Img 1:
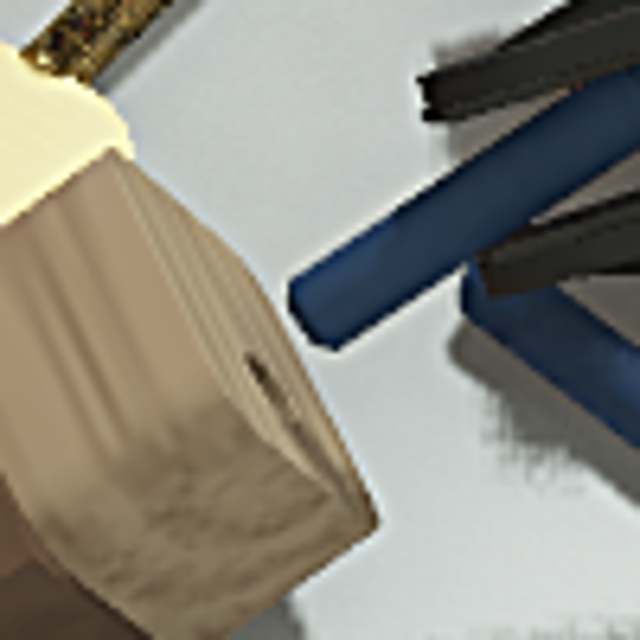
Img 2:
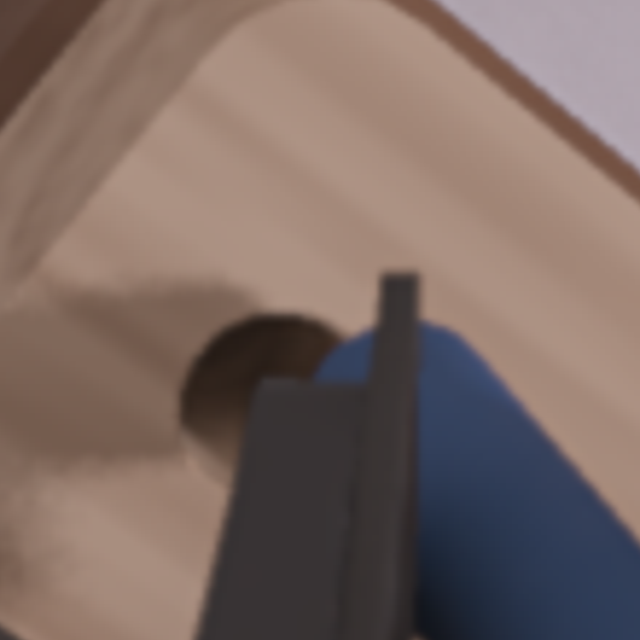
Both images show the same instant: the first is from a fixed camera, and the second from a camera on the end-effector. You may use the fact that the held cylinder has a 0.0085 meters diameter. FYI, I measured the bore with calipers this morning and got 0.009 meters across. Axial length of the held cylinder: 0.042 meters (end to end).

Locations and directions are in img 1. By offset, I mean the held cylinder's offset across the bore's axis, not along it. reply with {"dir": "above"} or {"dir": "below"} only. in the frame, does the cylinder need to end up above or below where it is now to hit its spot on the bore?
{"dir": "below"}
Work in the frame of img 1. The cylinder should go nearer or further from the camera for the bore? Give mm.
Further, 2.3 mm.
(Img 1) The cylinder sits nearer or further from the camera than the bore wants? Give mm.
Nearer, 2.3 mm.
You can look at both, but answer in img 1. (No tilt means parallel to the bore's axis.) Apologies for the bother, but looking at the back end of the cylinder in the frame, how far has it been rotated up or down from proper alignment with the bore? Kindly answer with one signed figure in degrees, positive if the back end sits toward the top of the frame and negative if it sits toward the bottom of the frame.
-1.8°
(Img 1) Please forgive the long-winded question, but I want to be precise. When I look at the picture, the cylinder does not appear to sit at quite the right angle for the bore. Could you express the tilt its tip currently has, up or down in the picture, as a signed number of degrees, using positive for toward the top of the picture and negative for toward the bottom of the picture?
+1.8°
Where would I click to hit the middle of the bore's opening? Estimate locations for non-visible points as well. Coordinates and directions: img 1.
[274, 391]
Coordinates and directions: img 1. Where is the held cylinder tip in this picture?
[302, 323]
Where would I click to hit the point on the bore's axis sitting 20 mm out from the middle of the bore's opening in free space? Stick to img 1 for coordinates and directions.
[438, 273]
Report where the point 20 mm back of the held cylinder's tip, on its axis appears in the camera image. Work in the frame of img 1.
[470, 210]
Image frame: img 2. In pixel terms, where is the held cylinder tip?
[393, 401]
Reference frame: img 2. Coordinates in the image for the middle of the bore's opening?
[276, 408]
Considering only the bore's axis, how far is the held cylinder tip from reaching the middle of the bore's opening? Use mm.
6.6 mm
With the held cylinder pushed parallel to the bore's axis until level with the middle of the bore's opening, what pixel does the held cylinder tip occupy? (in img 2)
[357, 356]
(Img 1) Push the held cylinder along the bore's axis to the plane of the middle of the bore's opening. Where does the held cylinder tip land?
[248, 362]
